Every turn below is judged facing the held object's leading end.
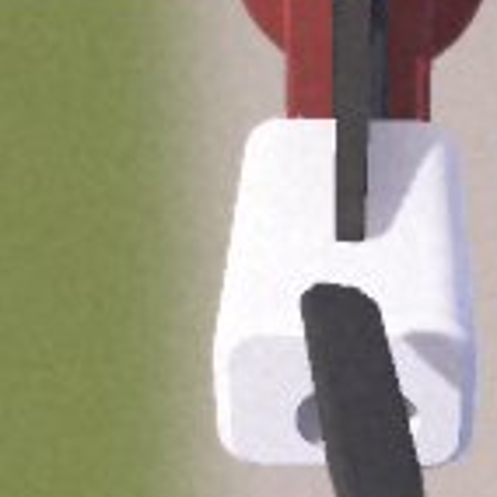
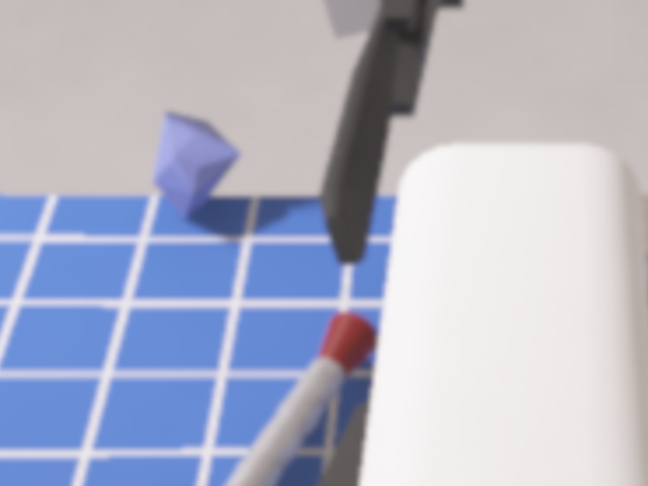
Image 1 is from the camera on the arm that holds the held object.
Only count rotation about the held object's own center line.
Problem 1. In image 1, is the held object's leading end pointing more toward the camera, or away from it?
away

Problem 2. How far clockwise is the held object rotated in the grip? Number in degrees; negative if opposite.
-15.1
